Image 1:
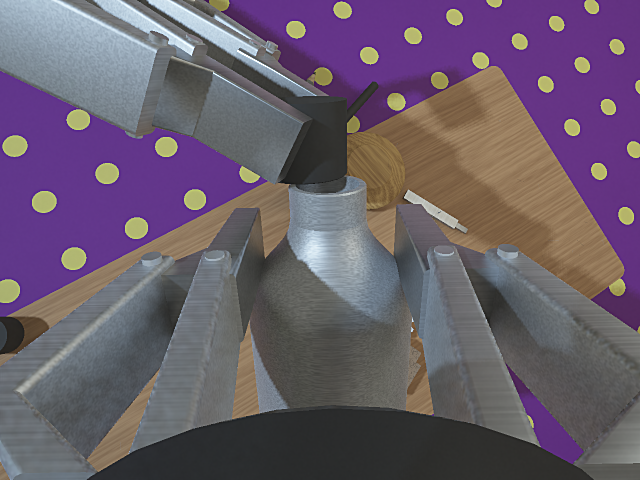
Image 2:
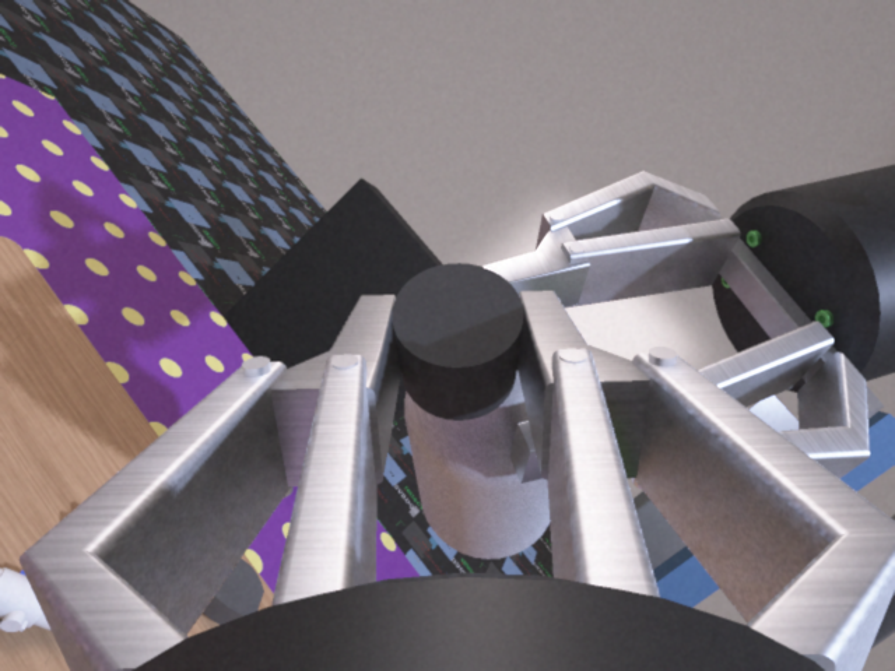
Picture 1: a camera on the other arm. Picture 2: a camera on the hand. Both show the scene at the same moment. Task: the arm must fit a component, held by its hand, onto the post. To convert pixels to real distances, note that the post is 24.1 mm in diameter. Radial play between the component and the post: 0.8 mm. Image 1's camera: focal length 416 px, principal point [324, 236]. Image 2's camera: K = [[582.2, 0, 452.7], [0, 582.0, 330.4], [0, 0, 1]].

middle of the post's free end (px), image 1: [327, 183]
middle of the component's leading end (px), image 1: [305, 173]
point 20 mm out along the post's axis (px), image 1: [325, 116]
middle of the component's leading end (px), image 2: [459, 369]
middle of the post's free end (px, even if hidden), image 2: [498, 333]
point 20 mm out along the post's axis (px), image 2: [502, 283]
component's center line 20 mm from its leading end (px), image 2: [457, 322]
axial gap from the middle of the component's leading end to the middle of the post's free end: 0.1 mm
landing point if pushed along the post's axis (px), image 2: [459, 370]
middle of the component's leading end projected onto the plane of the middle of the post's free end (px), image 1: [305, 173]

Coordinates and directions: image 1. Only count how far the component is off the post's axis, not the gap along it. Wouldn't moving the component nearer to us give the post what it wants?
Yes

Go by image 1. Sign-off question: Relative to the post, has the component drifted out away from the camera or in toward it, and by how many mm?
Out away from the camera, 13.6 mm

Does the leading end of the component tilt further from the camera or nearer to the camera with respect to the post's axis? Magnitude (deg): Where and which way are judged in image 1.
0 degrees

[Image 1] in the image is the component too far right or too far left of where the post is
too far left

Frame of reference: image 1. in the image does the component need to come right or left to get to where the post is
right
